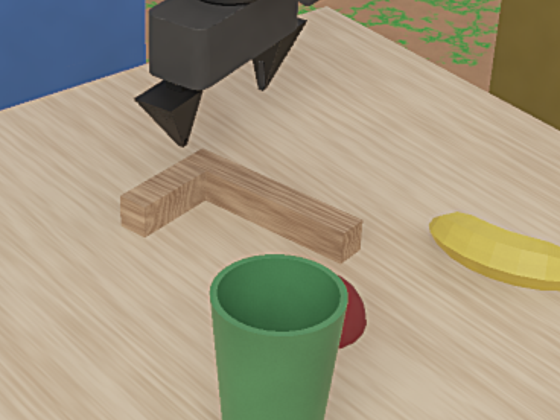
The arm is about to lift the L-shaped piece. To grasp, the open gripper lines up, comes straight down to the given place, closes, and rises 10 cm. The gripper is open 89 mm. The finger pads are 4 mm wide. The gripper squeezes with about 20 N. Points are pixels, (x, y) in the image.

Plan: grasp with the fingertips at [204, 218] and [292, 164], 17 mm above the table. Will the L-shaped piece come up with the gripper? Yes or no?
Yes
